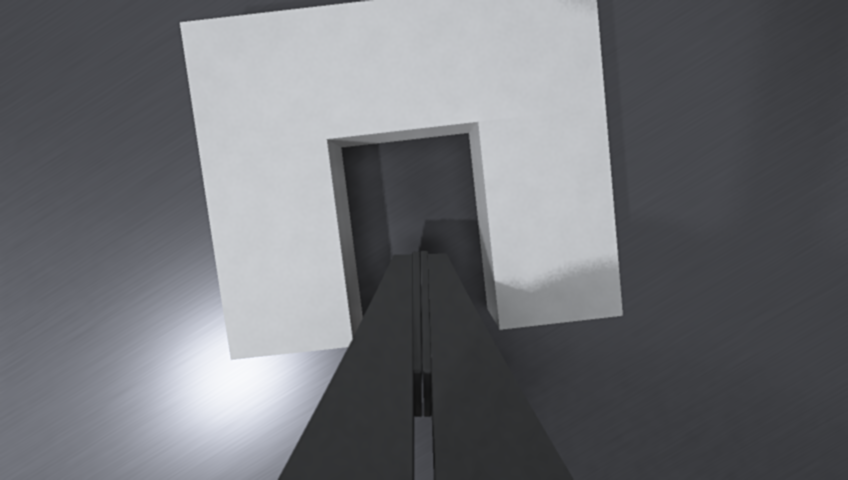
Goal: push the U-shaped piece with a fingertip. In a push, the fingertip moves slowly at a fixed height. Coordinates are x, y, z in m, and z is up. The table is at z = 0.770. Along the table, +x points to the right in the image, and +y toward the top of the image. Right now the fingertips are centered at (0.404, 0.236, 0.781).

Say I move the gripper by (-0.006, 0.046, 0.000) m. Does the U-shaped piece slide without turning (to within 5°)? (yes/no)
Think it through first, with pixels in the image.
The push goes from (420, 274) to (393, 55).
In the image, it goes mostly up.
The center of mass is at (406, 156).
The push's line passes through the center of mass.
Pushing up, through the center of mass, slides it with almost no turn.
Answer: yes
